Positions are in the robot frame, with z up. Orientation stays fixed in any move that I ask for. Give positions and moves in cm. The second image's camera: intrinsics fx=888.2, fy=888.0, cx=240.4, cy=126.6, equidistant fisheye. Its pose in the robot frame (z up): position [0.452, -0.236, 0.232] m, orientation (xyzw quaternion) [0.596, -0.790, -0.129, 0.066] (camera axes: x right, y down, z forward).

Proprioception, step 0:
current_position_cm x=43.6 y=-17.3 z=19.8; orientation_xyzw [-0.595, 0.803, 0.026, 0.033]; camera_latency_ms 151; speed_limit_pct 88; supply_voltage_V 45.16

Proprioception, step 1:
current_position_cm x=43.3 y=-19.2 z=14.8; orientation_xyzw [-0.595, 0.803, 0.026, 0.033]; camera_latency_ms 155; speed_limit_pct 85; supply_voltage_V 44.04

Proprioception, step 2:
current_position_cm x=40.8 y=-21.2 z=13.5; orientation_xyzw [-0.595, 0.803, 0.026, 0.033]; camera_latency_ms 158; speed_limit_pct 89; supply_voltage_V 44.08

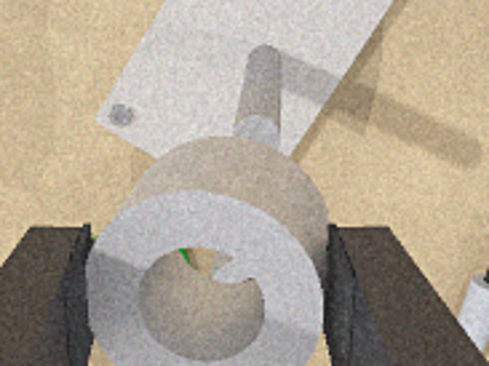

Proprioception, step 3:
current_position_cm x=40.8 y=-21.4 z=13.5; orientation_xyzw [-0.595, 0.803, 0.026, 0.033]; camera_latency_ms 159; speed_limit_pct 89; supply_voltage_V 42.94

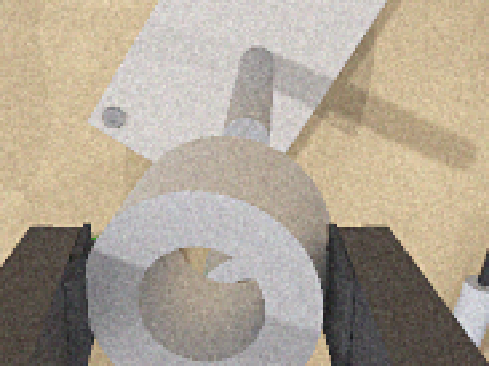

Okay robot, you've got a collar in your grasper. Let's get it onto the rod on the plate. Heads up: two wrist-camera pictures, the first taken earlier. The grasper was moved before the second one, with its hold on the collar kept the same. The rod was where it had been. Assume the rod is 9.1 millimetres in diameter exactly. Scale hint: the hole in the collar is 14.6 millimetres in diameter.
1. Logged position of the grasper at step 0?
x=43.6 y=-17.3 z=19.8
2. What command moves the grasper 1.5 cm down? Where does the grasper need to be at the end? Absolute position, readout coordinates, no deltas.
x=40.8 y=-21.4 z=12.0
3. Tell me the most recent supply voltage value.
42.94 V
